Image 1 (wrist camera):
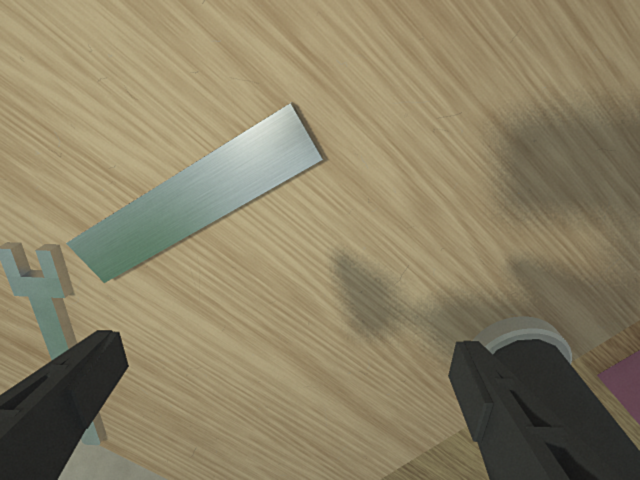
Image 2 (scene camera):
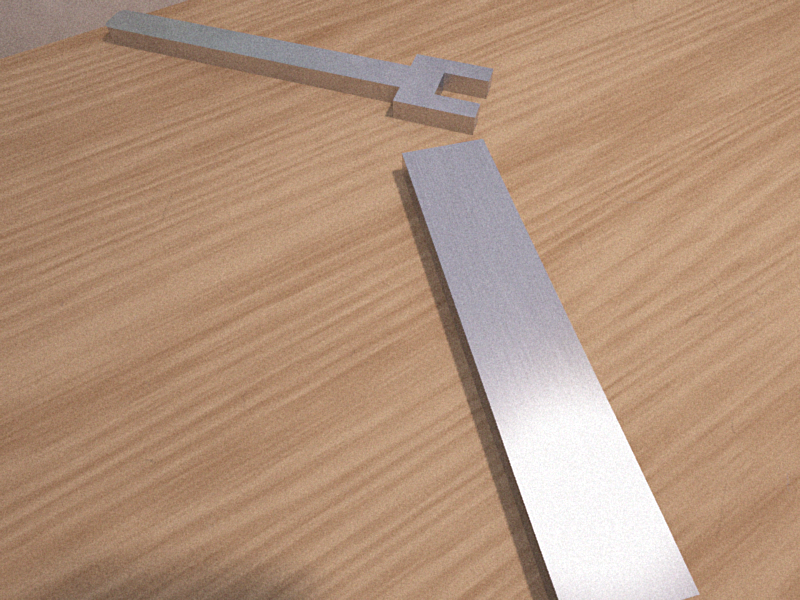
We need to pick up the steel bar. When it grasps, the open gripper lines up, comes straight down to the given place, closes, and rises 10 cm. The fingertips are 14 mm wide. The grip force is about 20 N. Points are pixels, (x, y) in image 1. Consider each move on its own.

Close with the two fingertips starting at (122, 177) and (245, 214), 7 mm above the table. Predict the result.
It slips out of the fingers as they lift.

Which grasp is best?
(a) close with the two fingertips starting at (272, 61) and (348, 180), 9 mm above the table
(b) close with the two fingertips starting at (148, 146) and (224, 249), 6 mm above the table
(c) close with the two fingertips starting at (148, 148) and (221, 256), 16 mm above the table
(b)

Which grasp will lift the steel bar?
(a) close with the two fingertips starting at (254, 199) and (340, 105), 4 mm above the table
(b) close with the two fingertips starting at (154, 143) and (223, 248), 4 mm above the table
(b)

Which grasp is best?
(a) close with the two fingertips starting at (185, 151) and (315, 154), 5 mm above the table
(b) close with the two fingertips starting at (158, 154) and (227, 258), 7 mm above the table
(b)

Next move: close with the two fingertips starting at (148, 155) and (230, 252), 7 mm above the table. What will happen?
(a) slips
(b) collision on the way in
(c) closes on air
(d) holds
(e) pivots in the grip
d

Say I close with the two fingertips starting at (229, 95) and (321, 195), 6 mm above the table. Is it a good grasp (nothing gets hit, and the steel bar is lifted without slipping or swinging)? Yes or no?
No

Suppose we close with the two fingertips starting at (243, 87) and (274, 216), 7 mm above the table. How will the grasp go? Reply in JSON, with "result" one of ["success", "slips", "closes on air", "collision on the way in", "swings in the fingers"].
{"result": "swings in the fingers"}

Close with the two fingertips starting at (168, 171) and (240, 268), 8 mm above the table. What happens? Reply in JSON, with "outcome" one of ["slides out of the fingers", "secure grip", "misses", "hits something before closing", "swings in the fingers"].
{"outcome": "secure grip"}

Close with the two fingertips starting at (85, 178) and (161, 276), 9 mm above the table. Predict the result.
It swings in the fingers, since they grip too far from its center of mass.
